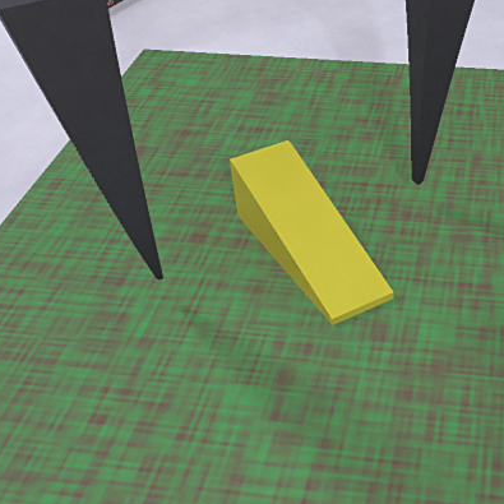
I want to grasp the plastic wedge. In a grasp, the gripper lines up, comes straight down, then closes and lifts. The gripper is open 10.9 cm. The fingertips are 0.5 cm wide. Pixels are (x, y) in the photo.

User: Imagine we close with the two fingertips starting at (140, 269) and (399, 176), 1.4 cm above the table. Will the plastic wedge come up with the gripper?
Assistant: Yes.
